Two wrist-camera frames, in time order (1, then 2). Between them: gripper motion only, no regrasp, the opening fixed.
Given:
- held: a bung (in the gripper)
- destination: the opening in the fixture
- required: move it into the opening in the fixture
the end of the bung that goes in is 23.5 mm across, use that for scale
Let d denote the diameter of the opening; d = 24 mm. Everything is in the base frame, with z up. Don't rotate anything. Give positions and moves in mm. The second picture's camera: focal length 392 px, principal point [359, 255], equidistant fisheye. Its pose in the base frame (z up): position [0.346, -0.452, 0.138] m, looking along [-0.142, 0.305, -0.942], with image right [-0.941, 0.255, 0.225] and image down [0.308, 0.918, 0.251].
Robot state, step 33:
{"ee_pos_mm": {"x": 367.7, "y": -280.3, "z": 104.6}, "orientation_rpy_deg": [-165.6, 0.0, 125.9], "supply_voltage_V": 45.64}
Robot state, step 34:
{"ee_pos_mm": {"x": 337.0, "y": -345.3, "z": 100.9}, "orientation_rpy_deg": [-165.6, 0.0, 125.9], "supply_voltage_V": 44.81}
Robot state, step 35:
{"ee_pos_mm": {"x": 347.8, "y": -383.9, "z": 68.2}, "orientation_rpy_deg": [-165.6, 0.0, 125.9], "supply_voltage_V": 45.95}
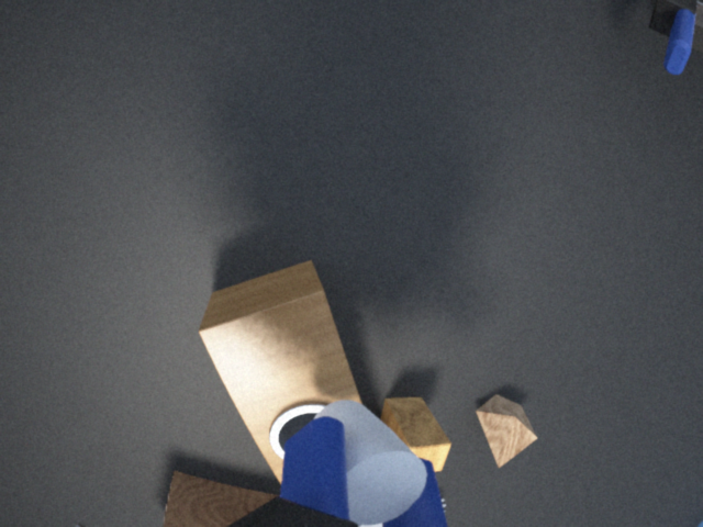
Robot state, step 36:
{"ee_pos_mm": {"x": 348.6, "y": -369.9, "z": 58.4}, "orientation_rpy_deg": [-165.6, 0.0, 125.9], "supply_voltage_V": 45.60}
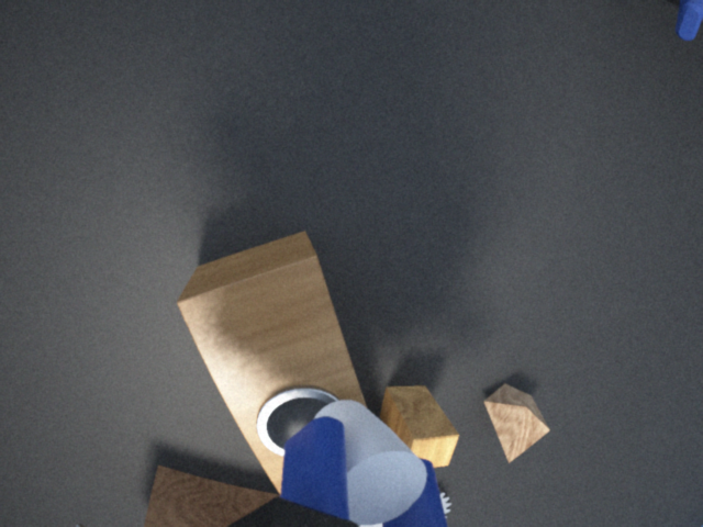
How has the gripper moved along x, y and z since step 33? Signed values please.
{"x": -19.1, "y": -89.6, "z": -46.2}
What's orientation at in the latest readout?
[-165.6, 0.0, 125.9]
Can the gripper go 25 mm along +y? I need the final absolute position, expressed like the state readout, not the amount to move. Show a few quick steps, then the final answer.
Now at {"x": 348.6, "y": -369.9, "z": 58.4}
Move by {"x": 0.0, "y": 25.0, "z": 0.0}
x: 348.6 + 0.0 = 348.6
y: -369.9 + 25.0 = -344.9
z: 58.4 + 0.0 = 58.4
Answer: {"x": 348.6, "y": -344.9, "z": 58.4}
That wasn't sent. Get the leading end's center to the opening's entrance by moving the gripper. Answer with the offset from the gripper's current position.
{"x": 11.8, "y": -2.1, "z": -3.8}
